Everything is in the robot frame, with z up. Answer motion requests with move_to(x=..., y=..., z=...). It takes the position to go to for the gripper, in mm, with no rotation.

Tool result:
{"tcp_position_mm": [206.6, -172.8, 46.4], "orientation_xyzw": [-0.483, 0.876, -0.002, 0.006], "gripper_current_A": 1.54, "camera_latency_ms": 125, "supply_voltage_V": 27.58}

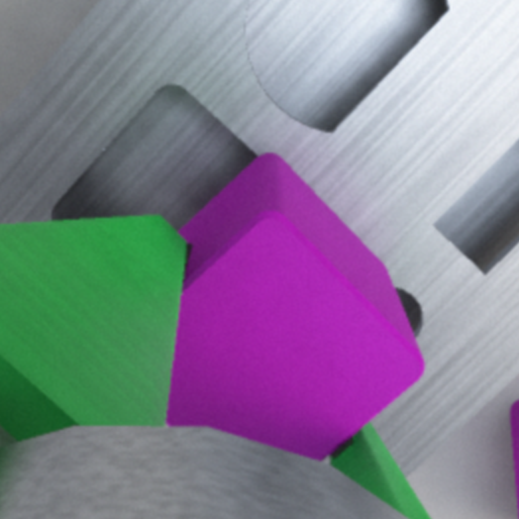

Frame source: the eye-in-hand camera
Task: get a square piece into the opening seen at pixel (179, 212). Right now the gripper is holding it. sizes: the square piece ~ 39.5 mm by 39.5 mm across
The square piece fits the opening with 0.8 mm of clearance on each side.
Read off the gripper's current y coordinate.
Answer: -172.8 mm

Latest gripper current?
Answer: 1.54 A
